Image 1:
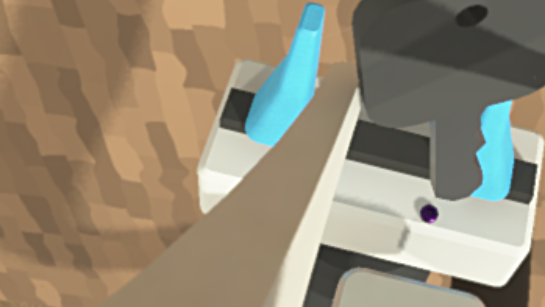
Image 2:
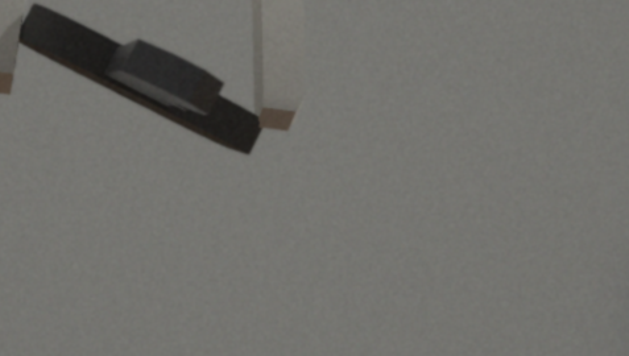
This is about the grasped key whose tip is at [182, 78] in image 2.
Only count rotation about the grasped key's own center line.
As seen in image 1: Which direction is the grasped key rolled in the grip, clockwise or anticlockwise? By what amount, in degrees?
Anticlockwise, 19.4 degrees
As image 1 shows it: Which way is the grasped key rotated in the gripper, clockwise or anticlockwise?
Anticlockwise
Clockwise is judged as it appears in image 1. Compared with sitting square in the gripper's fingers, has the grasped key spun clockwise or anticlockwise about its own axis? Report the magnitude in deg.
Anticlockwise, 19.4 degrees
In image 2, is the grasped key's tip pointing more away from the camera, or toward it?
Toward
